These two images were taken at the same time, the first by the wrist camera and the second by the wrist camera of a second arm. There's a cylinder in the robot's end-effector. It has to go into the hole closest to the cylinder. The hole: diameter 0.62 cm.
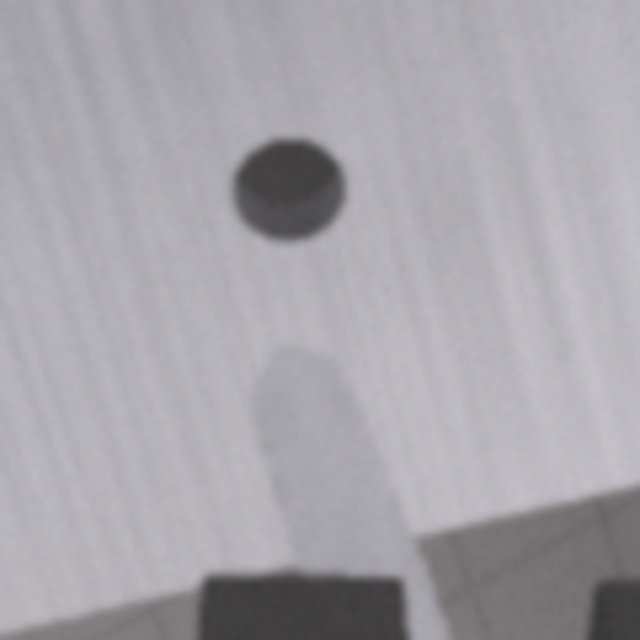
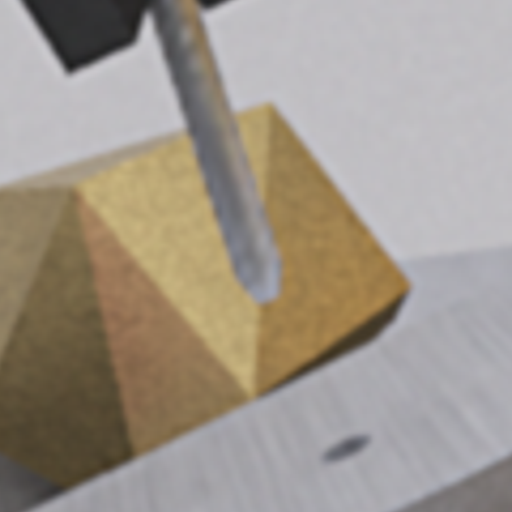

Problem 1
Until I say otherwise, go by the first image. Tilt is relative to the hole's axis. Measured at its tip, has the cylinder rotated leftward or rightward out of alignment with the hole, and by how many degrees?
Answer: Leftward, 8°
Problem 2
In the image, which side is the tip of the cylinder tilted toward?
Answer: Left
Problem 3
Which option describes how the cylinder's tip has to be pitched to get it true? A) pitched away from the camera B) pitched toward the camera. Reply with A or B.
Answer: A
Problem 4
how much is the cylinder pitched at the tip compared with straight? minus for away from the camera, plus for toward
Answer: +2°
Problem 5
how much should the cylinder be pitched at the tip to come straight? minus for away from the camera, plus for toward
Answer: -2°
